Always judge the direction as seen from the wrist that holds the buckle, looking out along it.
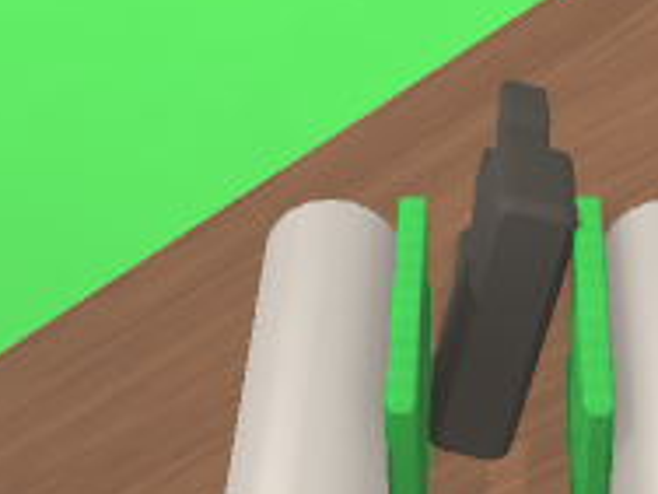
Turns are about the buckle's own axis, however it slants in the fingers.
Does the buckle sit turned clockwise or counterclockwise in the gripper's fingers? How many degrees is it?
Clockwise, 15°
